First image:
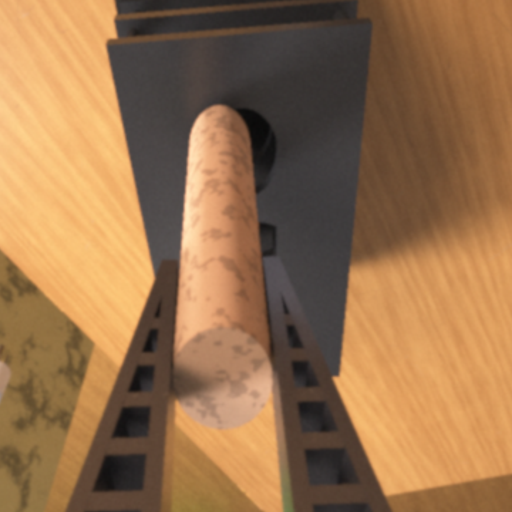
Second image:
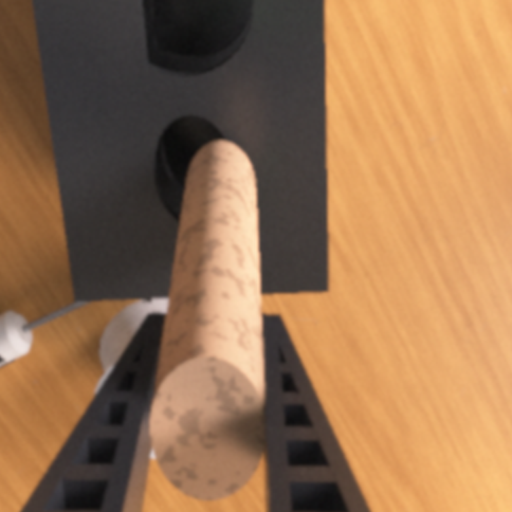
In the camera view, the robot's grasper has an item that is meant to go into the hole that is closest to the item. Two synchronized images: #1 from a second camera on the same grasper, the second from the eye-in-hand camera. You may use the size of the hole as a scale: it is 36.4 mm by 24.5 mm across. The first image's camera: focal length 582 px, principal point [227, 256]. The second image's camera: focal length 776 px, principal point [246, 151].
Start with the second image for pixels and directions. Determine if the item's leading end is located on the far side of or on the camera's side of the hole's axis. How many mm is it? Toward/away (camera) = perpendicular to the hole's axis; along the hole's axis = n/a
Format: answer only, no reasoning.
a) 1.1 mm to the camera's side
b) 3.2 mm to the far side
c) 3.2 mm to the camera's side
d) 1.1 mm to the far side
b
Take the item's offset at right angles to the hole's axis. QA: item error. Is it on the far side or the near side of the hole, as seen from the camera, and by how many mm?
Far side, 3.2 mm
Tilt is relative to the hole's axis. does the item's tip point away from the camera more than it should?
no
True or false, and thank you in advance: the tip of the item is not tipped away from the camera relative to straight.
True
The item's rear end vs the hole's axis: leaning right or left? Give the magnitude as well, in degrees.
Right, 1 deg
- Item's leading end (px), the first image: [220, 150]
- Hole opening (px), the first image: [243, 155]
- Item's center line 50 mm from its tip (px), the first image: [221, 237]
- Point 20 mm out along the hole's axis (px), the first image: [246, 187]
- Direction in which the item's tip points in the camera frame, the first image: [-0.01, -0.62, 0.78]
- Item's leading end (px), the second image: [220, 191]
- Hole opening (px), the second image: [193, 172]
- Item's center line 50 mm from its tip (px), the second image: [216, 280]
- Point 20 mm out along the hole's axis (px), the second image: [188, 198]
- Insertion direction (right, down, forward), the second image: [0.01, -0.34, 0.94]
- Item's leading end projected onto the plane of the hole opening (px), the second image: [221, 186]
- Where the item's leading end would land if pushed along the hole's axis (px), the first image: [219, 144]
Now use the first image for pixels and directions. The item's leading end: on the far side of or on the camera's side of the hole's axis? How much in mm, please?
Camera's side, 4.9 mm
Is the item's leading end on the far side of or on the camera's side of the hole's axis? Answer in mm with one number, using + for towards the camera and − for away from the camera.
4.9
